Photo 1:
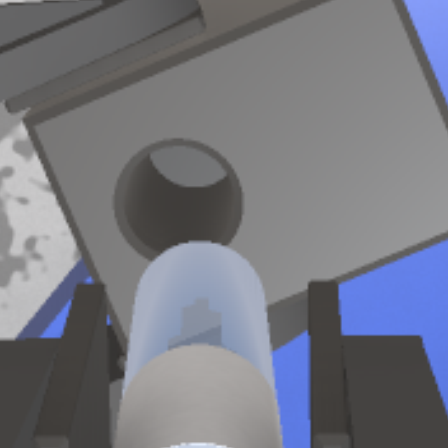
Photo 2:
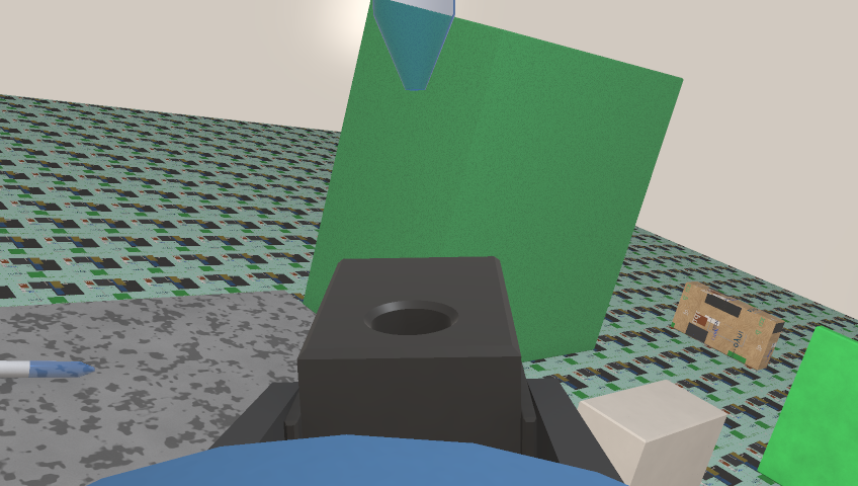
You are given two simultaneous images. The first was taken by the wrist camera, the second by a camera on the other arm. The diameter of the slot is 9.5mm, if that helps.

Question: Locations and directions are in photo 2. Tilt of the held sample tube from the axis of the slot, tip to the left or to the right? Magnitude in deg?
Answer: 0.9° left
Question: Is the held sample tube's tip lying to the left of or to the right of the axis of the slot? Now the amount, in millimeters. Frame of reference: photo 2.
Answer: 1.2 mm right
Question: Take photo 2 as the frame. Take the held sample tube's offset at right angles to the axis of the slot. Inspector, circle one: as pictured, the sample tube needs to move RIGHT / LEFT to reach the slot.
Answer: Left
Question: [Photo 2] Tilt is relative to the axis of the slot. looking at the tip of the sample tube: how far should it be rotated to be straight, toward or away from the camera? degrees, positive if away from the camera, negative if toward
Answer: +2.1°
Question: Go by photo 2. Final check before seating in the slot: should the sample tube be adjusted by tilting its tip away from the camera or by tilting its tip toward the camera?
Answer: It should be adjusted by tilting its tip 2.1° away from the camera.
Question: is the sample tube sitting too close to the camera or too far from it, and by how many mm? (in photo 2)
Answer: too far from the camera, 2.7 mm
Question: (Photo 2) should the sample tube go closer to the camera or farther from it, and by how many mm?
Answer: closer to the camera, 2.7 mm
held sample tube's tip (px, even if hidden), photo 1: [200, 277]
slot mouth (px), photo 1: [178, 203]
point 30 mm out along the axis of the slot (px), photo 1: [155, 292]
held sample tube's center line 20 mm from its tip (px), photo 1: [199, 355]
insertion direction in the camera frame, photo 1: [0.04, -0.10, 0.99]
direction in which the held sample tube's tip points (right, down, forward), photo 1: [0.00, -0.10, 1.00]
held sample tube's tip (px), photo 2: [415, 89]
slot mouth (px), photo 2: [411, 316]
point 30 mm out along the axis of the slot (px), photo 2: [402, 52]
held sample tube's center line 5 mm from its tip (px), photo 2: [414, 43]
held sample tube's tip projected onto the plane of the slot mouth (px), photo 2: [421, 308]
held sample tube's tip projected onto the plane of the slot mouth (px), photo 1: [213, 202]
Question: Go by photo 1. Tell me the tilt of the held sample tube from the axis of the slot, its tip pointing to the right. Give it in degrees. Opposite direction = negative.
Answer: -2.3
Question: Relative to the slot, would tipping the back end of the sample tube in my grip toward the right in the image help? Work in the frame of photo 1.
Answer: No
